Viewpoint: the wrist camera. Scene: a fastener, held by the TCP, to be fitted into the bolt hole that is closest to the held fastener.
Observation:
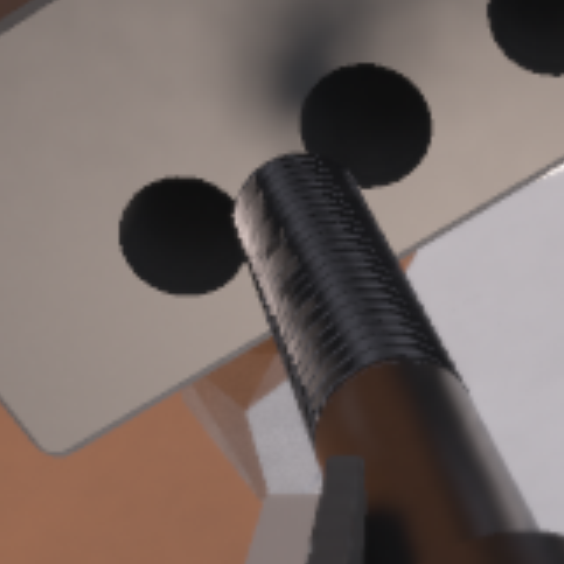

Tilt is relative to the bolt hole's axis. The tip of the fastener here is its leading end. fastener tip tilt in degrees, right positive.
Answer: -15
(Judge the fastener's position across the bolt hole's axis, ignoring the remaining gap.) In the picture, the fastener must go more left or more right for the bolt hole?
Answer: More right
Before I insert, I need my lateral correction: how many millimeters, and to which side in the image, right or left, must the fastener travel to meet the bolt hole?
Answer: 3.6 mm, right
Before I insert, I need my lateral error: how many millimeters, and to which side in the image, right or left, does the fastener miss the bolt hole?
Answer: 3.6 mm, left
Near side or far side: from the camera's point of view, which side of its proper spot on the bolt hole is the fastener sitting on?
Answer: Far side
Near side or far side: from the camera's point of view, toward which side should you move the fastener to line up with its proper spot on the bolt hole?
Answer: Near side
